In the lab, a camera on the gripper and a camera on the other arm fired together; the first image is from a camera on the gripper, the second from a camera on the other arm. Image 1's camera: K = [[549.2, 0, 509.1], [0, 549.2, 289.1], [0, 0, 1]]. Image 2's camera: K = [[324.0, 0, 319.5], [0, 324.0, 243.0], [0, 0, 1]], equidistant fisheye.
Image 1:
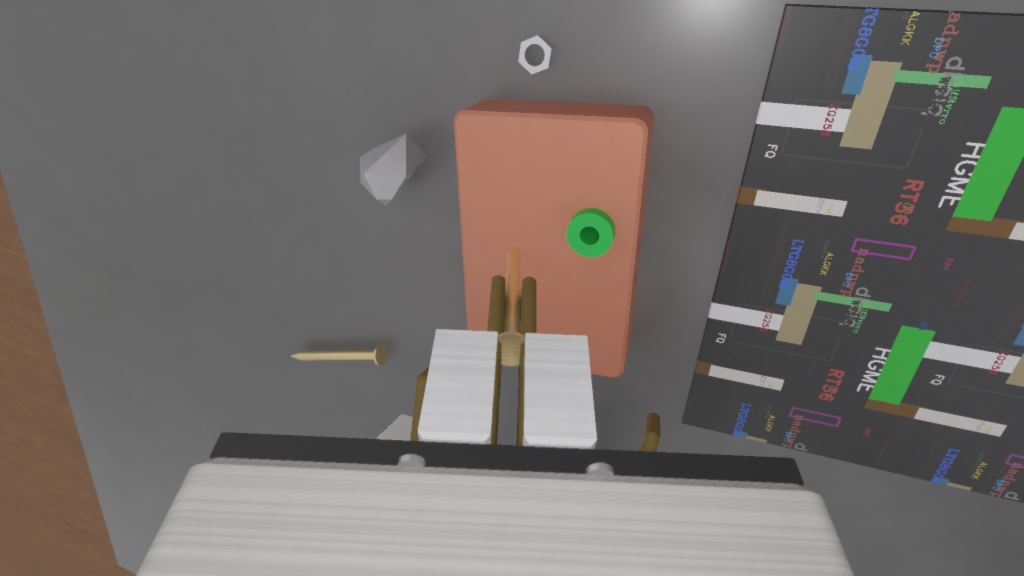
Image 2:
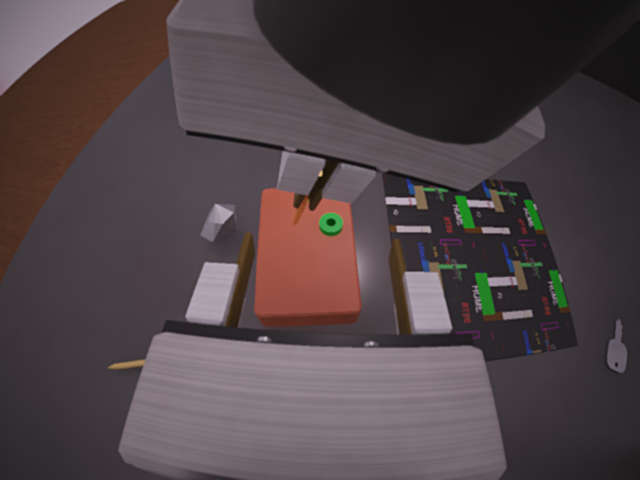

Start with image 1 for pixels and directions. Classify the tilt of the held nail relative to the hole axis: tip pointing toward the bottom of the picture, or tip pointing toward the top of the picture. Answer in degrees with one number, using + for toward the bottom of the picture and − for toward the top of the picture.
-3
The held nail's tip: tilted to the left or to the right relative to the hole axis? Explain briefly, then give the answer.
Tip at (515, 246)
50 mm back along its center line: (511, 344)
If it were straight, that would be at (451, 330)
The difference has a component of 56.8 px to the right
At about 4.03 px/mm, that's 56.8 / 4.03 = 14.1 mm
Its back end leans asin(14.1 / 50) = 16° that way, so its tip points to the left
Final answer: left
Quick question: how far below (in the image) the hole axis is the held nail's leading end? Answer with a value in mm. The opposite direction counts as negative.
4.8
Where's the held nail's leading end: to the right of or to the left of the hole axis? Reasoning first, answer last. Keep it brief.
Tip at (515, 246), hole at (589, 235)
Gap along the axis ≈ 4.2 mm
Pushed straight in, it lands at (519, 240)
Its miss has a component of 70.0 px to the left
Scale that way ≈ 3.15 px/mm
Offset = 70.0 / 3.15 = 22.2 mm
Final answer: left
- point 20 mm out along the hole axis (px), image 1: (575, 263)
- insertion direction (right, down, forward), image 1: [0.31, -0.46, 0.83]
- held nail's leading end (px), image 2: (293, 225)
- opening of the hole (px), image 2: (331, 222)
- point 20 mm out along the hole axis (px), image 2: (331, 201)
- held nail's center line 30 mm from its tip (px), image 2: (305, 196)
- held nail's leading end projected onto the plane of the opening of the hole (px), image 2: (294, 229)
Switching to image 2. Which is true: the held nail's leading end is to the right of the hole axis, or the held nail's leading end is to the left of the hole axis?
left
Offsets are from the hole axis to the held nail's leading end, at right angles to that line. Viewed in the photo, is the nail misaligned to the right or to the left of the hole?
Left
